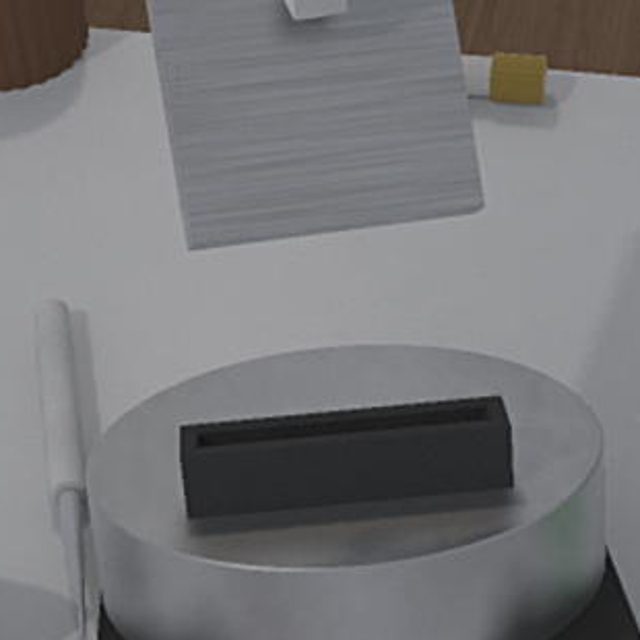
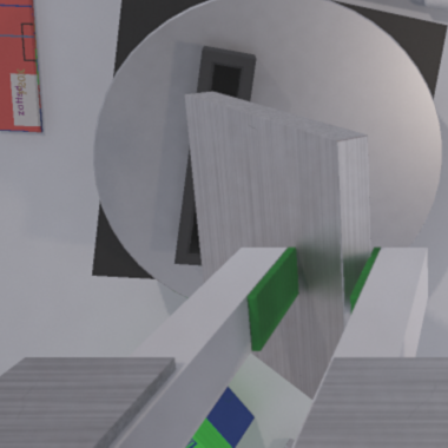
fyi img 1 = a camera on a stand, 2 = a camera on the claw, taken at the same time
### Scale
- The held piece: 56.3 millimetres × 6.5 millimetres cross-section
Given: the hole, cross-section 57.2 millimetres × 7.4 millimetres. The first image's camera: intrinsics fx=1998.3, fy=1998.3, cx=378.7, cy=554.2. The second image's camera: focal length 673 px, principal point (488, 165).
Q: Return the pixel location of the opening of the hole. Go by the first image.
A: (343, 424)

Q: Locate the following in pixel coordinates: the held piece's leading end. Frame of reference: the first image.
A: (338, 229)

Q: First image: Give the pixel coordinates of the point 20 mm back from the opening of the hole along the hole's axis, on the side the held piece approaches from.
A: (335, 329)

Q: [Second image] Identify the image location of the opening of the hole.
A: (214, 163)

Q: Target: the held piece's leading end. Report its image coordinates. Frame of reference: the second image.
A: (209, 209)

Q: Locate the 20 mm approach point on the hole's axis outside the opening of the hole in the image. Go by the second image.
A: (212, 180)

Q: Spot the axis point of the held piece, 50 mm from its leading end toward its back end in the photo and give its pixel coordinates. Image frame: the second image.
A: (329, 272)

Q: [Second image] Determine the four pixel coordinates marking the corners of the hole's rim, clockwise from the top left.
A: (214, 64), (241, 69), (215, 255), (188, 254)

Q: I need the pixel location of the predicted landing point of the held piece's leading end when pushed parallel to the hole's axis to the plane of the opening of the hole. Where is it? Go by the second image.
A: (214, 169)

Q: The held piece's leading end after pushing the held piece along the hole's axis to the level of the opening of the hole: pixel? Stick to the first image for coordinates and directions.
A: (353, 423)

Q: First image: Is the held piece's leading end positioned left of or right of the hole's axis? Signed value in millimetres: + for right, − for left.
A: 1.9

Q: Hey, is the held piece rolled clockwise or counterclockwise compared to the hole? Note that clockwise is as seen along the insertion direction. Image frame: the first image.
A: counterclockwise

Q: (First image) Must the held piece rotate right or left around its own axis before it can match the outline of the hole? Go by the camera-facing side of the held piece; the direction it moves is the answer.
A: left

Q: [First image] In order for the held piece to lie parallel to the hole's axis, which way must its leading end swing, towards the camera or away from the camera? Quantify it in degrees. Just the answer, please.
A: away, 27 degrees

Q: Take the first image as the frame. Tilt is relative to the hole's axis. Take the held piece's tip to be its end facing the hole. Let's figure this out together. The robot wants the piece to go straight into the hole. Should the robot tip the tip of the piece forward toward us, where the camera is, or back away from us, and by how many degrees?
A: Back away from us, 27 degrees.

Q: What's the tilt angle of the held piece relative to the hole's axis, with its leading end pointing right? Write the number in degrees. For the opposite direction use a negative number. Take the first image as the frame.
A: 5
